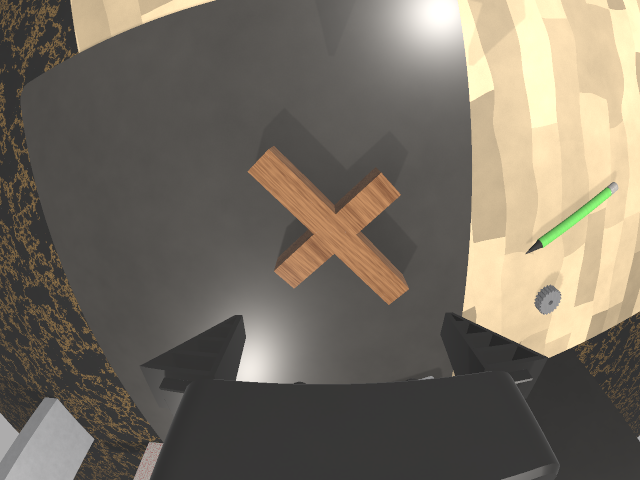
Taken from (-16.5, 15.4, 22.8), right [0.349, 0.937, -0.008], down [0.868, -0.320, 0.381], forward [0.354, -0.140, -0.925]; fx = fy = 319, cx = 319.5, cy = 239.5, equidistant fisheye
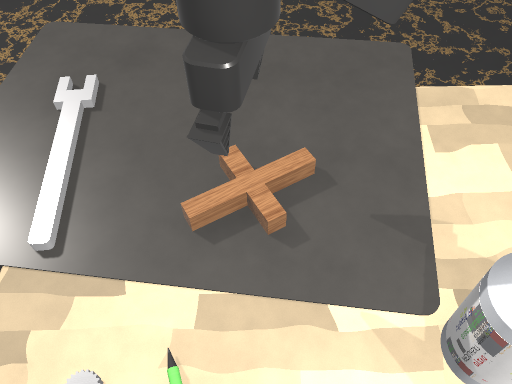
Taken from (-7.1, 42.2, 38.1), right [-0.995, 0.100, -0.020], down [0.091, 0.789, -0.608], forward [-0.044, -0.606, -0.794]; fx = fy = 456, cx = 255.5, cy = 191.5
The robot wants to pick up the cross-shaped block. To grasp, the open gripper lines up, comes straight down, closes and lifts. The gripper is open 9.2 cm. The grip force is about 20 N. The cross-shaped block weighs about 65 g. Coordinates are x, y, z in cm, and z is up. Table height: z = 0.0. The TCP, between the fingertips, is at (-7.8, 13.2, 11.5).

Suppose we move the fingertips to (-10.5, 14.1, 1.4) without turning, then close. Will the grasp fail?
No

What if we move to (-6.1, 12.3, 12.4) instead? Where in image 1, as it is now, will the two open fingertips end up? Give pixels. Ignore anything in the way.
(239, 368) and (434, 365)

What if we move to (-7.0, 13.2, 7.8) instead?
(264, 297) and (425, 296)

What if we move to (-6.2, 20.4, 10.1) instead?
(401, 291) and (550, 283)

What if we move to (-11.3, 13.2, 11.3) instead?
(208, 260) and (428, 259)
